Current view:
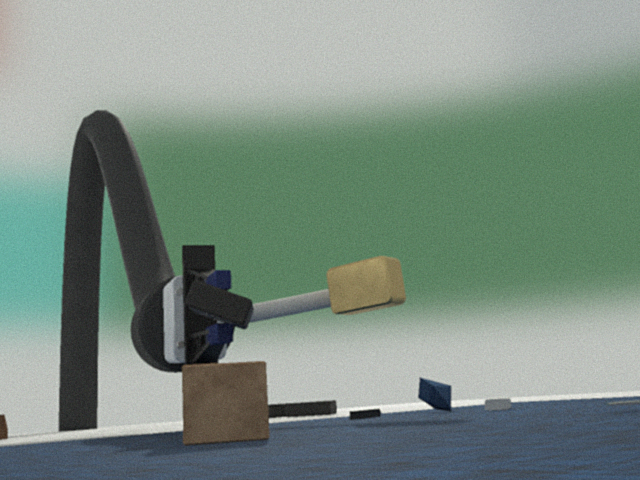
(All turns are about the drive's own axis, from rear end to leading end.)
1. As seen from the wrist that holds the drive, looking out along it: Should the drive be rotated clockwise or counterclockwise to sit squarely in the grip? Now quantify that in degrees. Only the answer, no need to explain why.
22.5 degrees clockwise
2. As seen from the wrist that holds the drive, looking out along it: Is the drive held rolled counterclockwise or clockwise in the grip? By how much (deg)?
22.5 degrees counterclockwise
